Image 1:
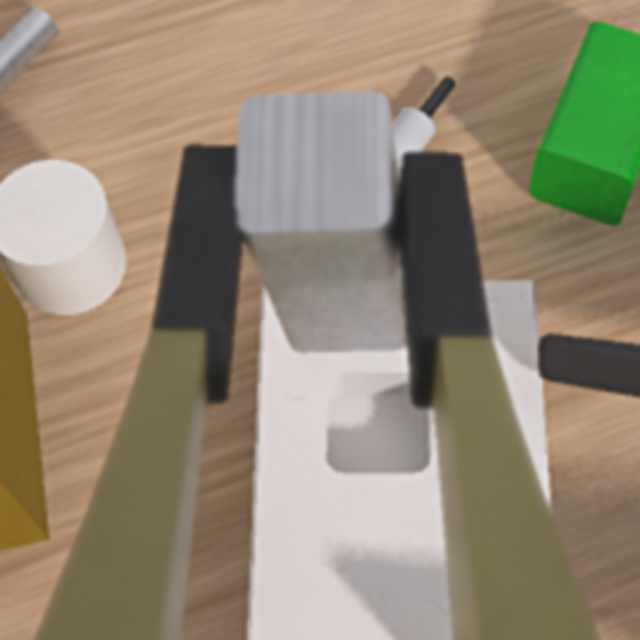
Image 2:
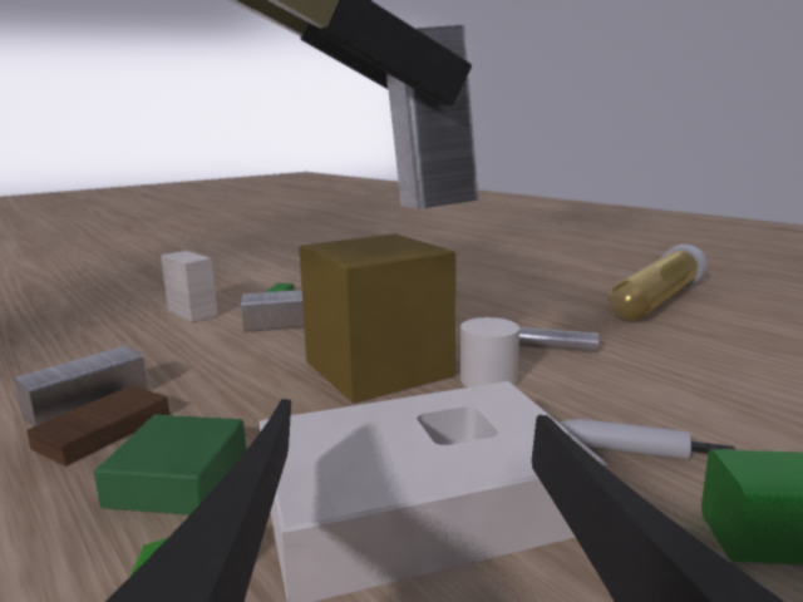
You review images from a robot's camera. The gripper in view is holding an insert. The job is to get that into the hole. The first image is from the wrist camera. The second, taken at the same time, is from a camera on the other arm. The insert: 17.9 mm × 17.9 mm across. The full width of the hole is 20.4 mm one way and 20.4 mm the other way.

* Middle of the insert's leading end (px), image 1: (349, 293)
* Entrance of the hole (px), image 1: (378, 422)
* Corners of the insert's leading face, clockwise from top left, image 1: (290, 239), (408, 235), (410, 350), (287, 353)
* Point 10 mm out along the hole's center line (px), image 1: (378, 404)
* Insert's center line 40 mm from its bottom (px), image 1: (317, 176)
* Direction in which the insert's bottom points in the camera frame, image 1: [0.08, 0.41, 0.91]
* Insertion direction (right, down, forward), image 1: [0.01, 0.47, 0.88]
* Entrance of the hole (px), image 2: (456, 424)
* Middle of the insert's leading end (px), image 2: (439, 202)
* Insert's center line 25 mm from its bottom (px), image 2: (429, 110)
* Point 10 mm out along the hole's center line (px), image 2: (456, 395)
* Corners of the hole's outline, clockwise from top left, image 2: (413, 415), (473, 405), (502, 435), (437, 447)
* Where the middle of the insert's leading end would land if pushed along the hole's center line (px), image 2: (438, 420)
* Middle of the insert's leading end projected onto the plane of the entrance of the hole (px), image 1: (355, 441)
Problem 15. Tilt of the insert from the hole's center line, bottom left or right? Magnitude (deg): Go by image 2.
Right, 6°
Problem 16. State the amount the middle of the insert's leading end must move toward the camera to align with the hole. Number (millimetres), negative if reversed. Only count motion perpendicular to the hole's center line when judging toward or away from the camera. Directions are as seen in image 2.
+2.6
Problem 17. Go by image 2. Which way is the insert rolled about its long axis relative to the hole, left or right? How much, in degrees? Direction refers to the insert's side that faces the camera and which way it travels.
0°
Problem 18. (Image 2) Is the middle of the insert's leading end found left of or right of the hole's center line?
Left
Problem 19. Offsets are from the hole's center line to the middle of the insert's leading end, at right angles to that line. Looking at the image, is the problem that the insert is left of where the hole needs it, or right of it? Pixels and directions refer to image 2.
It's left of it.
